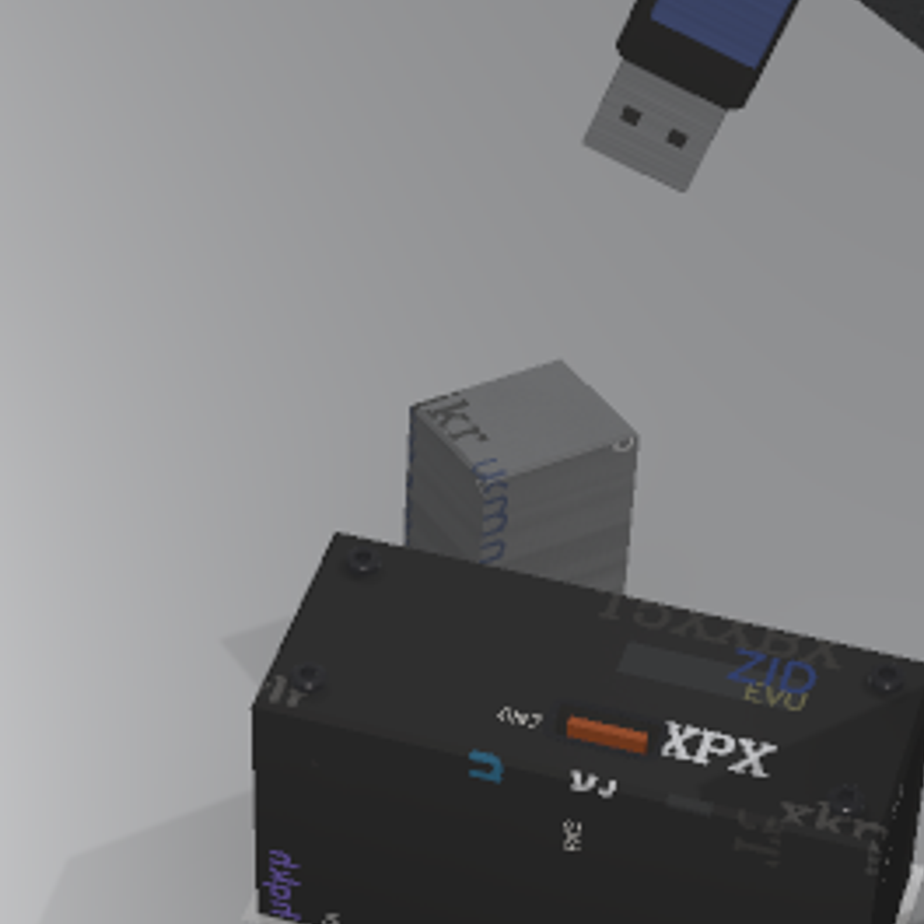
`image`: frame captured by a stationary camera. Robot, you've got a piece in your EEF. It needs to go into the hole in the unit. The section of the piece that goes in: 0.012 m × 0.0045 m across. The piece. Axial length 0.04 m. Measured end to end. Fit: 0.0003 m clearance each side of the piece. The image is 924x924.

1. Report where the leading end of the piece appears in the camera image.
(637, 160)

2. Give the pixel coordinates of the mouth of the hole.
(606, 729)

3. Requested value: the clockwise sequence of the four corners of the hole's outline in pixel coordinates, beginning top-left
(561, 703), (662, 726), (651, 755), (549, 732)

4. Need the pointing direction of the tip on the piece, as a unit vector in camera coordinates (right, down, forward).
[-0.34, 0.68, 0.64]

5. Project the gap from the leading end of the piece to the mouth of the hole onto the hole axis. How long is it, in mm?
84.4 mm

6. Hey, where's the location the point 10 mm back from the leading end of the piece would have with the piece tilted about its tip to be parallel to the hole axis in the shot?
(641, 82)

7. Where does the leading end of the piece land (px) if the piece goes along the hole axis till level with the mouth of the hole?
(603, 723)

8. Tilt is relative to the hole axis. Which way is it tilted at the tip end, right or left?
left

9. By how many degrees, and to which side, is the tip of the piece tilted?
20° to the left

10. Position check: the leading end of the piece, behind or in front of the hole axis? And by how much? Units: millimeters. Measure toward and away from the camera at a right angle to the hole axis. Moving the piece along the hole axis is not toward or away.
Behind, 0.9 mm

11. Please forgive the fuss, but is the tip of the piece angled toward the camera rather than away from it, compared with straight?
Yes

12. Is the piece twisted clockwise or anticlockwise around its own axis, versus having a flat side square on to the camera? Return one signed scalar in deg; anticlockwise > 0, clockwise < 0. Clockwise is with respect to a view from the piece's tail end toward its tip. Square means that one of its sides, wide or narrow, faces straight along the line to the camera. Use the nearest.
1

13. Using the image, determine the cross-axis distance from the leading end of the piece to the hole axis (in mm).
1.0 mm
